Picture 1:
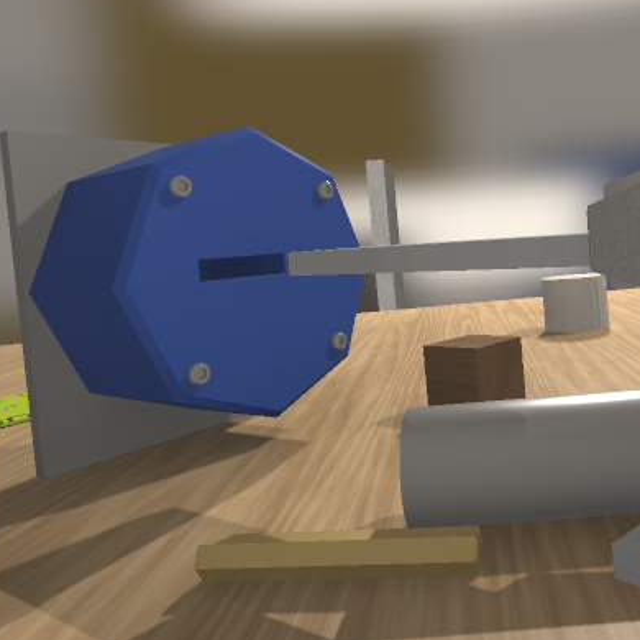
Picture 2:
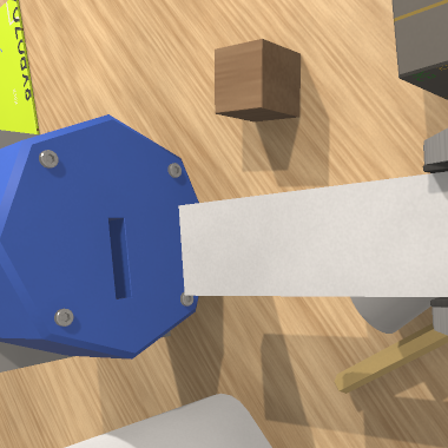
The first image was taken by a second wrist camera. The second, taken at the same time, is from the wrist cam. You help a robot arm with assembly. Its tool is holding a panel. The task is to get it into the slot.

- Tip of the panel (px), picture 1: [332, 260]
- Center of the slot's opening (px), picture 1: [244, 266]
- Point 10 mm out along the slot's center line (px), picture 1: [269, 265]
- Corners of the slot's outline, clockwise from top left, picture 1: [198, 259], [283, 253], [285, 273], [200, 282]
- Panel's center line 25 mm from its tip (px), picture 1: [411, 256]
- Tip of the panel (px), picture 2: [188, 250]
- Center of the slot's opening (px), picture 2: [120, 258]
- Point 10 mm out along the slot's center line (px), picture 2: [139, 256]
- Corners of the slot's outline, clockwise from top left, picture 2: [108, 218], [124, 218], [131, 297], [116, 299]
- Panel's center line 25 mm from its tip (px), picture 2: [253, 246]
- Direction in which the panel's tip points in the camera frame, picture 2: [-0.83, 0.03, 0.56]
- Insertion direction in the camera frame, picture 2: [-0.82, 0.07, 0.57]
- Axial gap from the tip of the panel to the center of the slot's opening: 32.8 mm
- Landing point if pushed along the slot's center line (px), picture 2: [120, 258]
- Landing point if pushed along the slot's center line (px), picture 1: [244, 266]

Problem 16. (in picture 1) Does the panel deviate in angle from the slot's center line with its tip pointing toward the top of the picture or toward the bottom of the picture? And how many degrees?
1.1 deg up

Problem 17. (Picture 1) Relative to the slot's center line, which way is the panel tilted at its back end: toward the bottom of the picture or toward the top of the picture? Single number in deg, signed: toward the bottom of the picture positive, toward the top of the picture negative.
1.1

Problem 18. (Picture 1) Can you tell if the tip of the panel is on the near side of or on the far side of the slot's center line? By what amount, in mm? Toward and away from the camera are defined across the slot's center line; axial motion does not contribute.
0.0 mm

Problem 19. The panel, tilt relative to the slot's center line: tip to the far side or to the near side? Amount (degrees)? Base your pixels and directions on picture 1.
2.2 deg to the far side

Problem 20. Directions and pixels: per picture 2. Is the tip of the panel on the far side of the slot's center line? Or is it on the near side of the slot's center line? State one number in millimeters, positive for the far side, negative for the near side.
0.0
